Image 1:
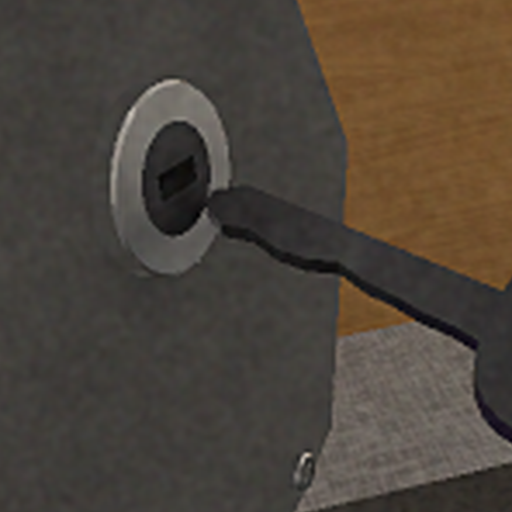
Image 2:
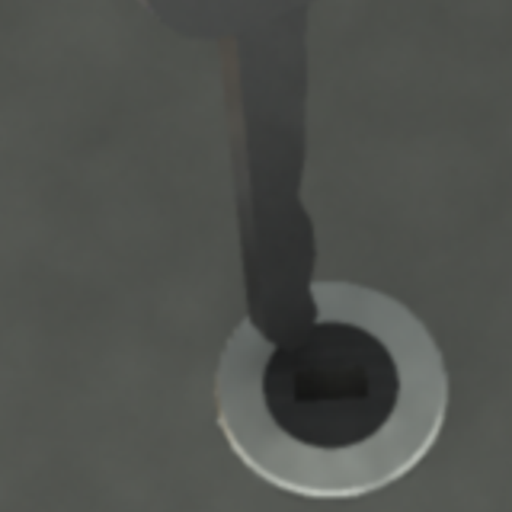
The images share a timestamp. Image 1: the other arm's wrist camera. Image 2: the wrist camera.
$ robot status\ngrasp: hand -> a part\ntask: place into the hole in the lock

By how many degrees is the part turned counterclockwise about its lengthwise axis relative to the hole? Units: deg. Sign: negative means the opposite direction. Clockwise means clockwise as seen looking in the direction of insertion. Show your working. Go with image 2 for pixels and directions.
Across its tip, its midline runs from (280, 343) to (298, 334)
Matched to the hole, that would run from (279, 340) to (300, 338)
So it's rolled about 30° counterclockwise
=> 30

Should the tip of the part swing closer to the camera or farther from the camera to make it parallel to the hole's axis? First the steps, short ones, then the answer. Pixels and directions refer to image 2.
If it were straight, the part would be seen about 25° from end-on
It's seen about 44° from end-on
Its back end leans 44 - 25 = 19° farther from the camera, so its tip points closer to the camera
=> Farther

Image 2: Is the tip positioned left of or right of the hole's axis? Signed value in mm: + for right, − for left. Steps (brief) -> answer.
Tip at (289, 339), hole at (330, 384)
Gap along the axis ≈ 1.2 mm
Pushed straight in, it lands at (290, 344)
Its miss has a component of 39.7 px left
Scale that way ≈ 11.0 px/mm
Offset = 39.7 / 11.0 = 3.6 mm
=> -3.6

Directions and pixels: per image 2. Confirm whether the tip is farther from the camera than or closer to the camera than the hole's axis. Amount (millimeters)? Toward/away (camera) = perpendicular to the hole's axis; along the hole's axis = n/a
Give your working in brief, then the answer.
Image 2: tip at (289, 339), hole at (330, 384)
Image 1: tip at (210, 203), hole at (177, 178)
Let g be the gap along the axis, d the offset away from image 2's camera, and s the offset to the right in image 2
s ≈ -3.6 mm
In image 2 it looks 4.0 mm out along the axis: 0.39 g + 0.92 d + 0.03 s = 4.0
In image 1 it looks 3.7 mm out along the axis: 0.81 g + 0.2 d - 0.54 s = 3.7
Solving: g = 1.2 mm, d = 4.0 mm
=> 4.0 mm farther
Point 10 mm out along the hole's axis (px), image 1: (258, 183)
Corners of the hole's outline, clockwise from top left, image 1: (157, 176), (193, 154), (197, 180), (161, 203)
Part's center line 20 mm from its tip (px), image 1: (372, 272)
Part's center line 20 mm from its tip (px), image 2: (275, 158)
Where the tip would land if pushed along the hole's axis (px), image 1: (201, 202)

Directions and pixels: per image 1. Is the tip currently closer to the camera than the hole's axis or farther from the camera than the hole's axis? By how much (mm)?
4.8 mm farther

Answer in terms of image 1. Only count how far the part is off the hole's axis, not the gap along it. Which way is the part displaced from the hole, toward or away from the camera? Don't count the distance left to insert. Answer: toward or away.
away

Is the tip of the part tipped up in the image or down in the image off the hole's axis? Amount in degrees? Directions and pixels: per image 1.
18 degrees up

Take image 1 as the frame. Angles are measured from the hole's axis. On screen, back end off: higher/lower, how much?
Lower, 18°
